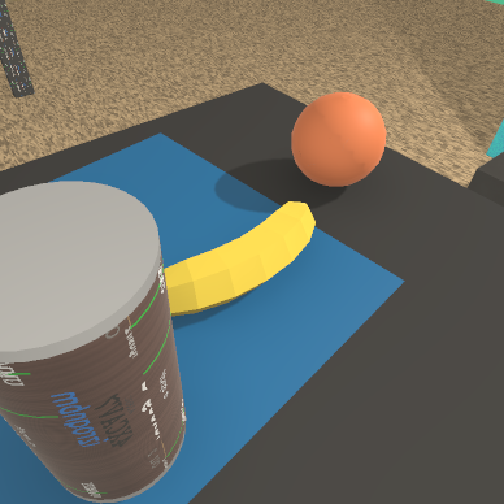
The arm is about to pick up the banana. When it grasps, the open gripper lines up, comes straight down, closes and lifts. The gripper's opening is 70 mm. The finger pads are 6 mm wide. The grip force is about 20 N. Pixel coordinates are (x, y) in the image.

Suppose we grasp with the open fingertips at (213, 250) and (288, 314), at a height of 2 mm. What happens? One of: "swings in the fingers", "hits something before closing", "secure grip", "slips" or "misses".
secure grip
